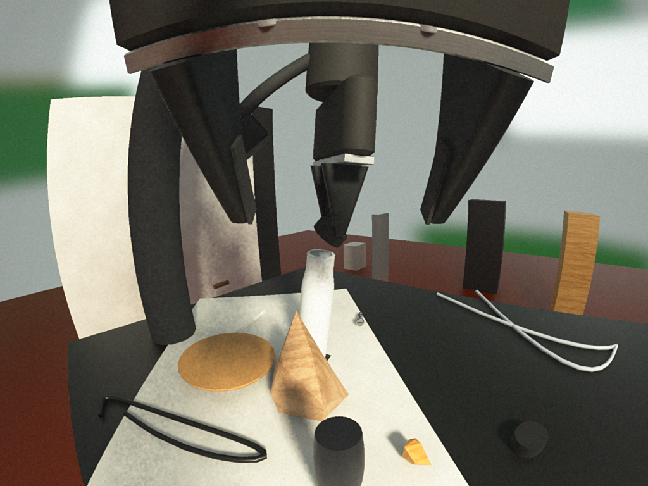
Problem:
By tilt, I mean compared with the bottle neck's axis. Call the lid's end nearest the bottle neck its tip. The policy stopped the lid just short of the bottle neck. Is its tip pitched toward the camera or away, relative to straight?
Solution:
Its tip is pitched away from the camera.
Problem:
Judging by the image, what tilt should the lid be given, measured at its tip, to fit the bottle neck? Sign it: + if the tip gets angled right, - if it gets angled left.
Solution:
34°
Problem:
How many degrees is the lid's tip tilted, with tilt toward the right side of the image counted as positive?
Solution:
-34°
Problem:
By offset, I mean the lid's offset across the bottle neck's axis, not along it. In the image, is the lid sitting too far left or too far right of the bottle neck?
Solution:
Right
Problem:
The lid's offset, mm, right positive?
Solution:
3.1 mm
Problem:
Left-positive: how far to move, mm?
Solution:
3.1 mm
